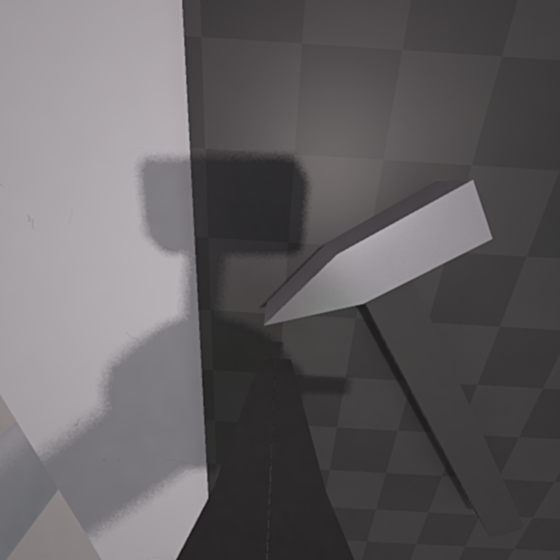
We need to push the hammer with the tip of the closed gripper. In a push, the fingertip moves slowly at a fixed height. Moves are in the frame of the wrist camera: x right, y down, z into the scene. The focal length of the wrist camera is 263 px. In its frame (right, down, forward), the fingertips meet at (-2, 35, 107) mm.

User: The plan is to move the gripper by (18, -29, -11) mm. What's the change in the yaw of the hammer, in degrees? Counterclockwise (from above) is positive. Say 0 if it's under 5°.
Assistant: -12

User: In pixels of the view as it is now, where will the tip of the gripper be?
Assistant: (324, 295)
